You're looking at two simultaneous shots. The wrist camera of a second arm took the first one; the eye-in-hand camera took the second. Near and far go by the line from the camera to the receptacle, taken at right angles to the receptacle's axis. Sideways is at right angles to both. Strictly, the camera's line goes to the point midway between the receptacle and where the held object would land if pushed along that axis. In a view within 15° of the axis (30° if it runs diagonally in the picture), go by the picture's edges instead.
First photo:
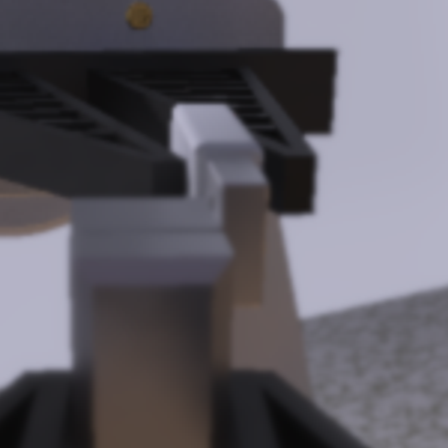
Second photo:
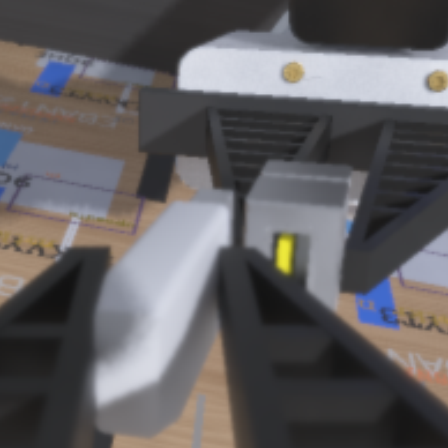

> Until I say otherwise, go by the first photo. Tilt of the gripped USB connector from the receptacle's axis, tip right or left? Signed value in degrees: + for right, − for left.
0
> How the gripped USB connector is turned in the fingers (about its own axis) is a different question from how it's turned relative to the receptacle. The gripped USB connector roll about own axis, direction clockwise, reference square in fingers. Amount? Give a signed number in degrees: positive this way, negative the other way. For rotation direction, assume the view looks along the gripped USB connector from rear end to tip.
1
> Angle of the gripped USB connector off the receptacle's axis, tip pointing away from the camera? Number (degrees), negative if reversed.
2
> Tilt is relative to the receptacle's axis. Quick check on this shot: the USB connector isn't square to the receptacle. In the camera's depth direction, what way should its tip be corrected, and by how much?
Toward the camera, 2°
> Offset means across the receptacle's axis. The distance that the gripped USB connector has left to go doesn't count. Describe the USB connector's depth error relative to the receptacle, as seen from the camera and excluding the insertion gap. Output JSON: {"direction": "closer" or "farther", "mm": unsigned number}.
{"direction": "closer", "mm": 2}
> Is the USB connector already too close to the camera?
Yes
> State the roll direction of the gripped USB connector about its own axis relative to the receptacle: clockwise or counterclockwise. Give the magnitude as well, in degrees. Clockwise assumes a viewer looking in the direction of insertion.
1 degree counterclockwise
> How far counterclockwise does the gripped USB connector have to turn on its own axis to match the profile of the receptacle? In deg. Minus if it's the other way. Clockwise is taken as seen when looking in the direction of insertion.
-1
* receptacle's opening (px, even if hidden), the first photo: (138, 301)
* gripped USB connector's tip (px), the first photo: (242, 246)
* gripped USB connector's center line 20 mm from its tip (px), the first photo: (216, 197)
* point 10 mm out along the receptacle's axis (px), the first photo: (134, 274)
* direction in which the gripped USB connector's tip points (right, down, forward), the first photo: [0.07, 0.43, -0.90]
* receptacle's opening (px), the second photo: (288, 278)
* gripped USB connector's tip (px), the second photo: (214, 235)
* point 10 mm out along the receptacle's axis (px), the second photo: (279, 308)
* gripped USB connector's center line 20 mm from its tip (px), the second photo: (183, 285)
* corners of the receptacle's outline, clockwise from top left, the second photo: (272, 231), (311, 234), (303, 324), (266, 320)
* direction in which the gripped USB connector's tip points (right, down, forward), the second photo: [0.22, -0.35, 0.91]
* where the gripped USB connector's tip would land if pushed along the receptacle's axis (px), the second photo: (215, 234)
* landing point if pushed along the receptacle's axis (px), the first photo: (242, 247)
